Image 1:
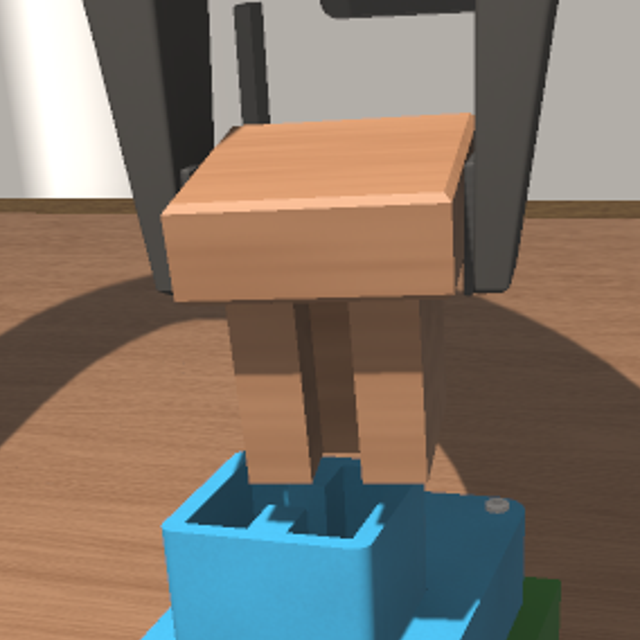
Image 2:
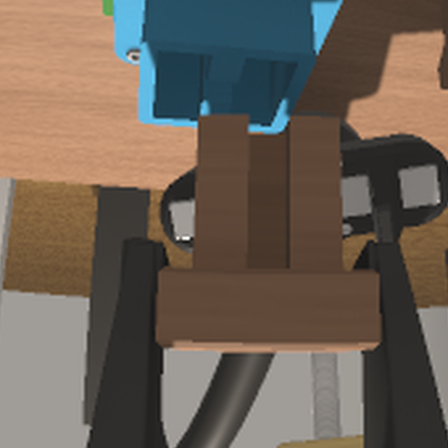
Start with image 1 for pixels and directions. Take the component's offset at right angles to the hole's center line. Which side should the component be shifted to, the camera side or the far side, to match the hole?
The far side, 4 mm.
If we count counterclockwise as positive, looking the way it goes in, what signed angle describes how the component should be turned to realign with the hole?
-8°
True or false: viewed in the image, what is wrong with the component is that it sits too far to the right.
True
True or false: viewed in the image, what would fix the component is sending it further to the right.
False
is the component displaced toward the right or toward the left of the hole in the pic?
toward the right
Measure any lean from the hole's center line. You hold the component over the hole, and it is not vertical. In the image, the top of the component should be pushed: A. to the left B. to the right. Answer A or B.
B
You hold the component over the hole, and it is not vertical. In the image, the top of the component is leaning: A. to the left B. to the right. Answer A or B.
A
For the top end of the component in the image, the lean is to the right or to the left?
left
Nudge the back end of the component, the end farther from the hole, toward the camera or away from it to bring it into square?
Away from it
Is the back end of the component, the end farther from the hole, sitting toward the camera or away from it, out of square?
Toward the camera
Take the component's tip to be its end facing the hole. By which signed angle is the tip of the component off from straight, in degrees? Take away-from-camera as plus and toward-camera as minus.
+6°
